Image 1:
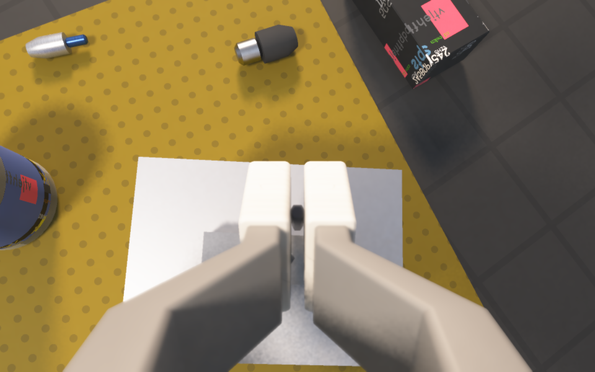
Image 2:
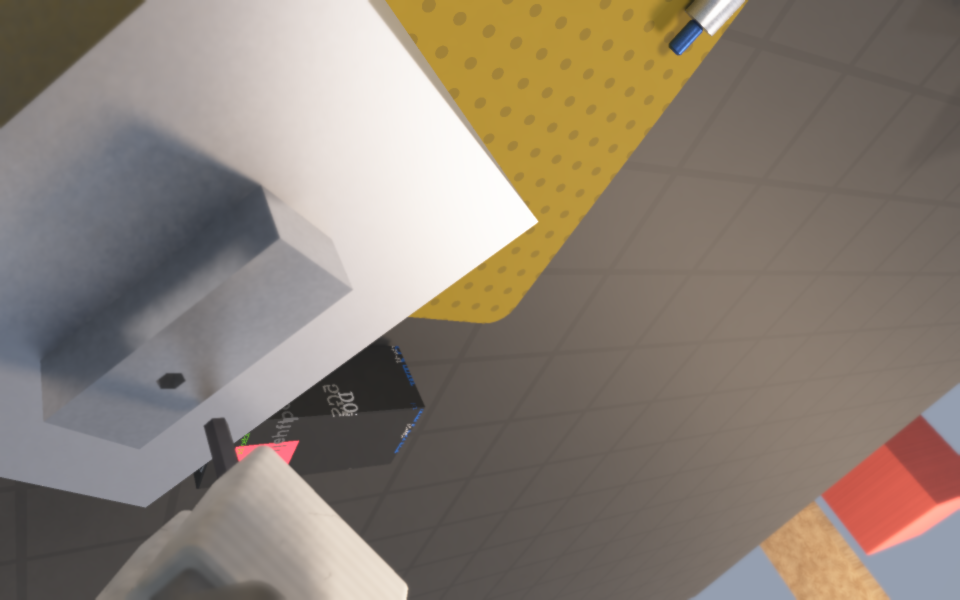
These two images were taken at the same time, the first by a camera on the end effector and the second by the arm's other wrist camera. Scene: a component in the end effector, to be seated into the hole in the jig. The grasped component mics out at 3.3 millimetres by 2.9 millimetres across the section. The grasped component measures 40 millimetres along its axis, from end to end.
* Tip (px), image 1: (297, 225)
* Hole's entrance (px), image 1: (288, 258)
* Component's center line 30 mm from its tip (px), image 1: (297, 216)
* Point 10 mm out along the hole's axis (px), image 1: (290, 257)
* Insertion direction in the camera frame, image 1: [-0.07, 0.19, 0.98]
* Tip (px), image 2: (215, 423)
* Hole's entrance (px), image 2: (171, 381)
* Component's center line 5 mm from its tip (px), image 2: (223, 452)
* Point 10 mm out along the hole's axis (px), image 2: (183, 445)
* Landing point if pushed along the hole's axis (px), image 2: (212, 410)
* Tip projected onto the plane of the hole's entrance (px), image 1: (296, 226)

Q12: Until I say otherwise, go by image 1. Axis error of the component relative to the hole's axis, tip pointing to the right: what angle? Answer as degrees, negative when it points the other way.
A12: 4

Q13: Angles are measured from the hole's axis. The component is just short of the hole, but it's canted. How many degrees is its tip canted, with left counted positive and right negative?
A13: -4°

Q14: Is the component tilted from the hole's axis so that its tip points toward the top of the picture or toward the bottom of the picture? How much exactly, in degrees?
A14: Up, 1 degree

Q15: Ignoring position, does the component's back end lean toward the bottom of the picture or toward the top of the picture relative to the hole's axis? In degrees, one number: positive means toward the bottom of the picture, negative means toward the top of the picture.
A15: 1

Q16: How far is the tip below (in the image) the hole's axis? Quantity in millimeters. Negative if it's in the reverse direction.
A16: -9.3
